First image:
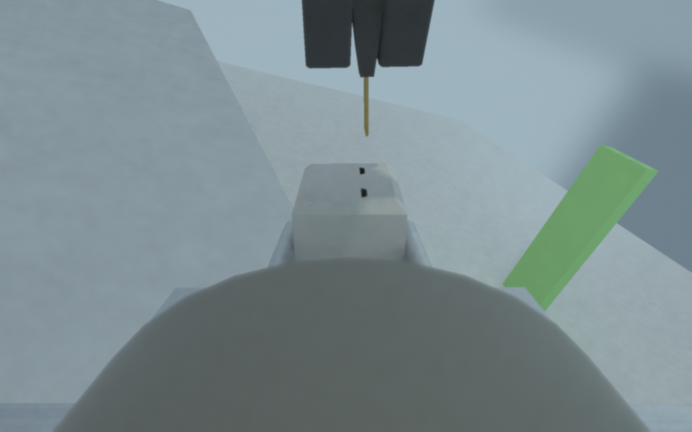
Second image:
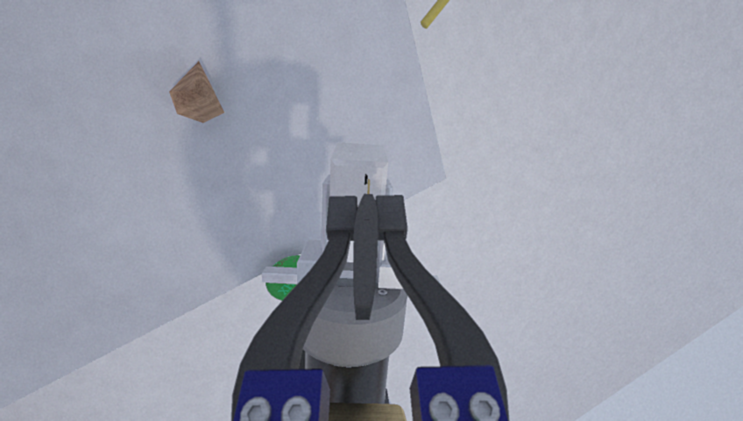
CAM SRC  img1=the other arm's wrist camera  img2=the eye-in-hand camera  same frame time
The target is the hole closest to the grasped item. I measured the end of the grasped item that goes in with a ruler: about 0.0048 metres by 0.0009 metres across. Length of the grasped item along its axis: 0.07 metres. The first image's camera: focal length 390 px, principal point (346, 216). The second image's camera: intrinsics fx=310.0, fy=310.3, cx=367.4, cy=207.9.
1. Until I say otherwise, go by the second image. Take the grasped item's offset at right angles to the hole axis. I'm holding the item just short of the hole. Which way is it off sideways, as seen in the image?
Right.
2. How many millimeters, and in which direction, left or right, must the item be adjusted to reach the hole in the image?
1.2 mm, left
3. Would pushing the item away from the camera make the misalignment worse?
No
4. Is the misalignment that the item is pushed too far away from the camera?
No
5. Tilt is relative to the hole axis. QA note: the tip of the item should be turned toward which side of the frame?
Left
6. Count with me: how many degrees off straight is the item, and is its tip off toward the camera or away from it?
7 degrees, toward the camera.
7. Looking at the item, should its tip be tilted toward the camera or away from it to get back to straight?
away
